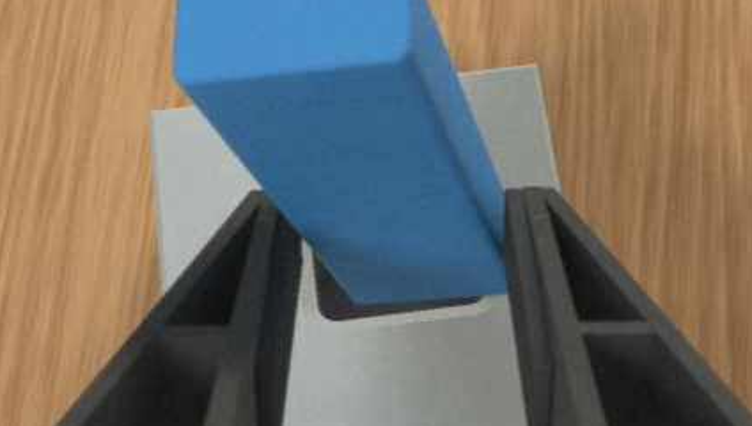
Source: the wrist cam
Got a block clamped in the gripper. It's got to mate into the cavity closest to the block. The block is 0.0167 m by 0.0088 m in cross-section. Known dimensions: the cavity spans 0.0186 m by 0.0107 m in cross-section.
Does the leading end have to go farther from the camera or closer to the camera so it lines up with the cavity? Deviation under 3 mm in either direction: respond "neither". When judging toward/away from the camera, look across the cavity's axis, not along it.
Farther

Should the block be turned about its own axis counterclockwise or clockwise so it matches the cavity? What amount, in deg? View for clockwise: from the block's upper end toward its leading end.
Counterclockwise, 7.0°

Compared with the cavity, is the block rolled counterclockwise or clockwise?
Clockwise

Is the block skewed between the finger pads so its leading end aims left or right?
Right

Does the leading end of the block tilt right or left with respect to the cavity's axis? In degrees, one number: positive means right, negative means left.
+11.8

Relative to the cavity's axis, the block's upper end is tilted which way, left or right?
Left
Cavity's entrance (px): [398, 261]
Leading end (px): [433, 258]
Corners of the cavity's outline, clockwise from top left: [308, 226], [475, 205], [490, 297], [319, 319]
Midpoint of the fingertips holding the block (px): [402, 225]
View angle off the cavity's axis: 19.3°
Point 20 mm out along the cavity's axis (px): [396, 192]
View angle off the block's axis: 22.0°
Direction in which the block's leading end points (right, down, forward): [0.22, 0.33, 0.92]
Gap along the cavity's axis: 13 mm
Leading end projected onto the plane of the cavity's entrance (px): [431, 298]
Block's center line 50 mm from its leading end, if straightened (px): [443, 13]
